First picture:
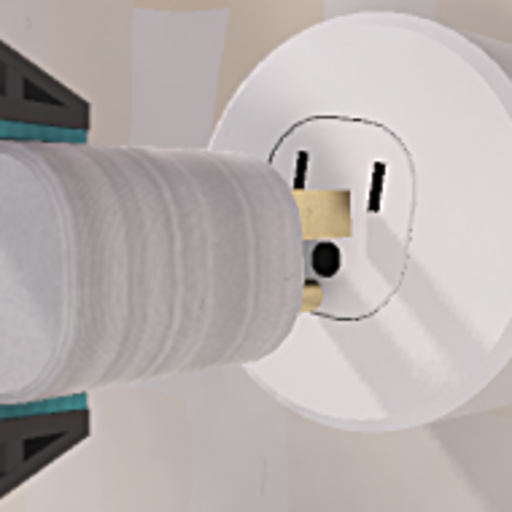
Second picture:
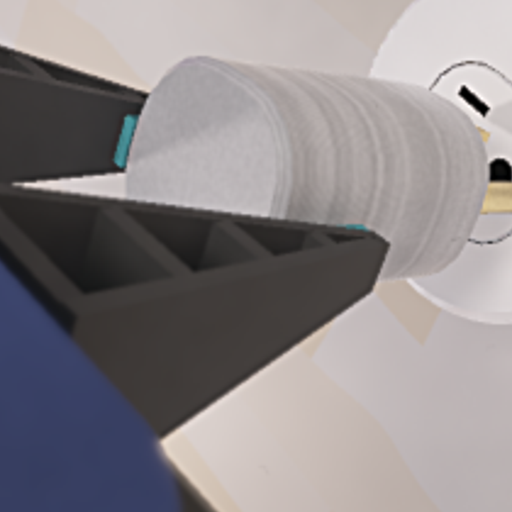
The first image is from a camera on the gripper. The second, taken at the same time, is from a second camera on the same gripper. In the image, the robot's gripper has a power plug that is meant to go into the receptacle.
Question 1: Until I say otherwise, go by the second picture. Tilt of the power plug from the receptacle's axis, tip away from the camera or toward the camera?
away
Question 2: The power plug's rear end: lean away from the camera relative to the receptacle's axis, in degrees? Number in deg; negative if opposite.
-2.0
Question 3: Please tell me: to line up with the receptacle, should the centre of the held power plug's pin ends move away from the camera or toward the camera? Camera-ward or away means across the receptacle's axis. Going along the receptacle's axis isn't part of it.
away
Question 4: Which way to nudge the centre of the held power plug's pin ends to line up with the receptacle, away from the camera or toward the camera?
away
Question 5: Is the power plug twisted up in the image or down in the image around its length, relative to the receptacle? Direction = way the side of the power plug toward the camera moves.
up
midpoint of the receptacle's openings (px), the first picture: (332, 217)
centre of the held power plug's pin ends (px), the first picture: (309, 252)
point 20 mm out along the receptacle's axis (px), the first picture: (242, 214)
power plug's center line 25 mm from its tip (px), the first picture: (194, 259)
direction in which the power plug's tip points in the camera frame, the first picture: [0.66, -0.05, 0.75]
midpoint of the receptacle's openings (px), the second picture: (474, 152)
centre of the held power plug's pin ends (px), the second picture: (484, 180)
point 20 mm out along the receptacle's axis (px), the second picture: (393, 148)
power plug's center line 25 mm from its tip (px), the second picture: (383, 179)
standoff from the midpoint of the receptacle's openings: 1.8 mm
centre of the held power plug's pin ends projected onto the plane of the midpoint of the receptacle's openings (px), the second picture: (490, 180)
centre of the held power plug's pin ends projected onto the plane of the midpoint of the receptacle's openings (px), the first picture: (316, 252)
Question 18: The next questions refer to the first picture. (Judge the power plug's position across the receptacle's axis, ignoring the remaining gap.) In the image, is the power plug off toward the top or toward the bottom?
Bottom
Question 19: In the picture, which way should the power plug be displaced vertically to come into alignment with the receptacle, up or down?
Up
